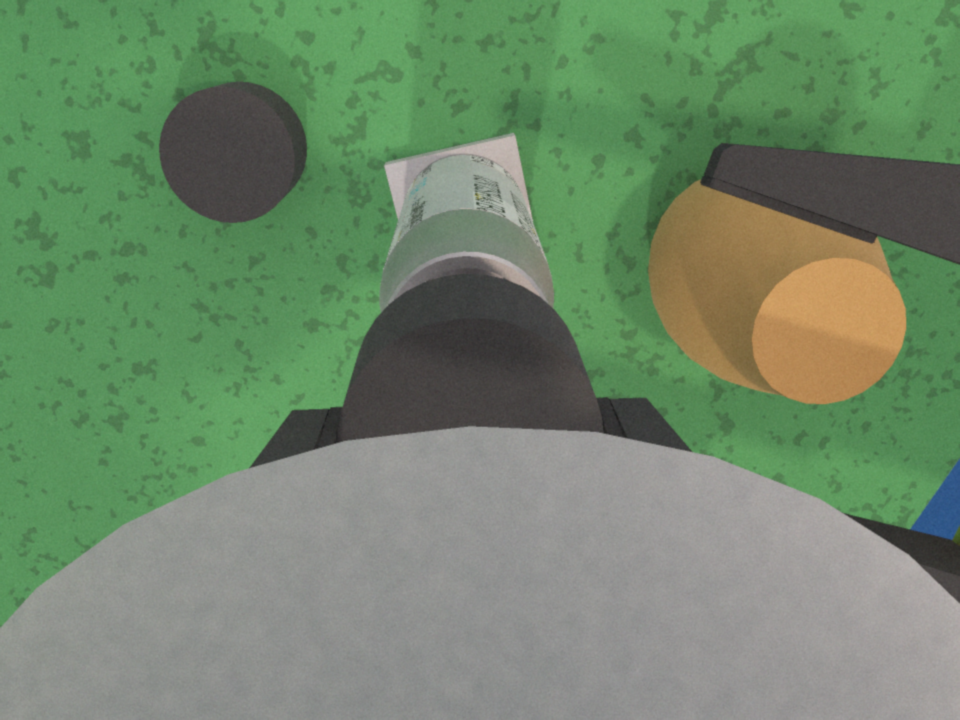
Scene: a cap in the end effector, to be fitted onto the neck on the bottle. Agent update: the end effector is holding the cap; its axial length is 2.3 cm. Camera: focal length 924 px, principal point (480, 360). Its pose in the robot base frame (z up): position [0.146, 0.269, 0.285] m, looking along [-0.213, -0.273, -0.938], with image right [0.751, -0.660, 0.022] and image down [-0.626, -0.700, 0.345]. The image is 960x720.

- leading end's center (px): (468, 383)
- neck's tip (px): (468, 336)
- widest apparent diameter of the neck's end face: 165 px
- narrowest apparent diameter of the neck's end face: 155 px
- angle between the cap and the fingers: 0 deg
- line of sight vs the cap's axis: 22 deg
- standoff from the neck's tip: 22.6 mm
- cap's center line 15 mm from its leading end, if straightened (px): (470, 422)
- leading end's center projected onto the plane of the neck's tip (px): (467, 337)
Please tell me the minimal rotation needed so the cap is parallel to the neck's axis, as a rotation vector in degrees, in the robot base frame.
[0, 0, 0]
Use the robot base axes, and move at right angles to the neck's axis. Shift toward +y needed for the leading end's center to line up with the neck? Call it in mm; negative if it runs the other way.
0.1
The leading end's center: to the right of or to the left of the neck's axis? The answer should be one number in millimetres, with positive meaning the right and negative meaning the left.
-0.1
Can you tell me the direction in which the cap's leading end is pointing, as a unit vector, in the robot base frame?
[0.00, 0.00, -1.00]
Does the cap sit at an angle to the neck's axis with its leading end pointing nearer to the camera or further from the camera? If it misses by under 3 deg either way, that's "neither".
neither
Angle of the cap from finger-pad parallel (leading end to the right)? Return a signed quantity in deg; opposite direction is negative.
0
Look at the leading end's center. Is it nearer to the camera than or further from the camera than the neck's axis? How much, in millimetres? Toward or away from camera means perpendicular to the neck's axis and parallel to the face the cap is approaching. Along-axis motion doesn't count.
further, 0.2 mm
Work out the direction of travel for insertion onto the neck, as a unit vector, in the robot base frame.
[0.00, 0.00, -1.00]
